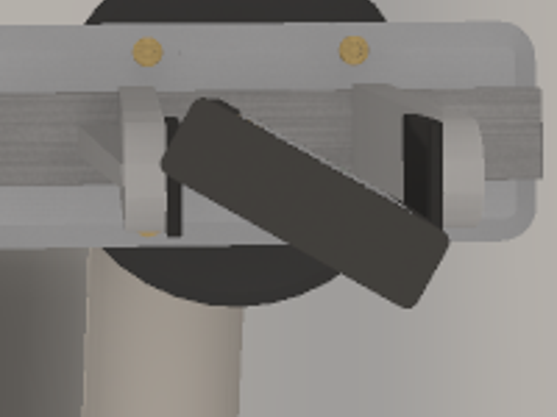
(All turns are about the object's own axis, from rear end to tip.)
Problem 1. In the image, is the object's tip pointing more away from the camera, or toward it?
Toward
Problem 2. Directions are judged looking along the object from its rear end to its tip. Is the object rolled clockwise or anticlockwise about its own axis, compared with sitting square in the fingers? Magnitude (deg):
Anticlockwise, 30°
